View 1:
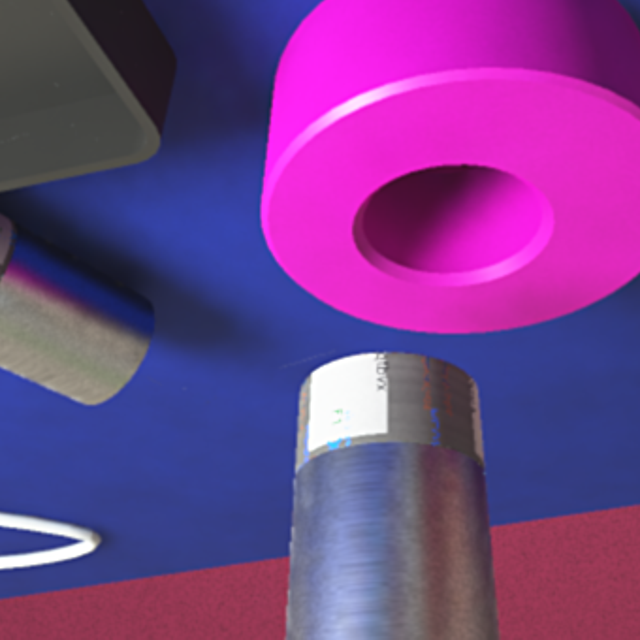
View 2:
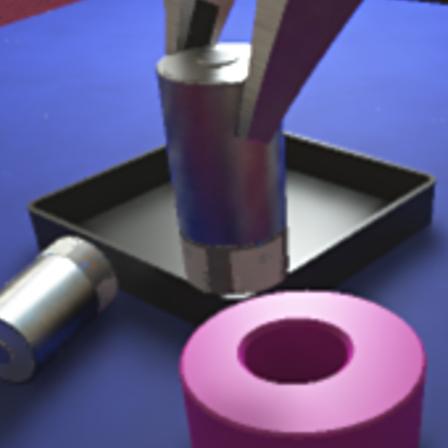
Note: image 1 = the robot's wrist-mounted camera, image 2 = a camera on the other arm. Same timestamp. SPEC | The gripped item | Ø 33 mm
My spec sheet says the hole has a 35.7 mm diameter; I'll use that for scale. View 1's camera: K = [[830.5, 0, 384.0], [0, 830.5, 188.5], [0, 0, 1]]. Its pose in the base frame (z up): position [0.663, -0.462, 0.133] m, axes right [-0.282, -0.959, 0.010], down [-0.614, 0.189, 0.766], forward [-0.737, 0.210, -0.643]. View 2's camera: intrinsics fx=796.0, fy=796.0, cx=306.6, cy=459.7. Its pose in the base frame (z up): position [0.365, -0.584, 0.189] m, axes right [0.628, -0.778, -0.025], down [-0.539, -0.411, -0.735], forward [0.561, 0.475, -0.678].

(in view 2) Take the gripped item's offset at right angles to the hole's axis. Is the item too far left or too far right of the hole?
left

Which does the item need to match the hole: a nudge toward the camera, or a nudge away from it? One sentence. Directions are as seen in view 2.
It needs a nudge toward the camera.

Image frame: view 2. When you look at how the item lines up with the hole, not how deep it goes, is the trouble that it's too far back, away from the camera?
Yes
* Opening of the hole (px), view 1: x=452, y=230
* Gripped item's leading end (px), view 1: x=389, y=394
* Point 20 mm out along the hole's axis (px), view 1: x=459, y=318
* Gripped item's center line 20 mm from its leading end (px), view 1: x=390, y=502
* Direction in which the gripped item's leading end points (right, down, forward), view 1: [-0.01, -0.77, 0.64]
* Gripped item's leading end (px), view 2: x=237, y=268
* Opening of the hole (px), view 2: x=295, y=349
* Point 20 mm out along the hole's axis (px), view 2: x=293, y=297
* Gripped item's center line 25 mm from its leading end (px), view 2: x=230, y=192
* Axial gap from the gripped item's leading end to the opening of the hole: 28.8 mm
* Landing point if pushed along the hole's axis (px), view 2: x=244, y=344
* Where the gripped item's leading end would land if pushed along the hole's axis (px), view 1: x=387, y=266

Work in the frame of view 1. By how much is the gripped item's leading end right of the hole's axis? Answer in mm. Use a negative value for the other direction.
-13.6

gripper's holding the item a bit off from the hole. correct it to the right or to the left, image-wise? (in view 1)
to the right
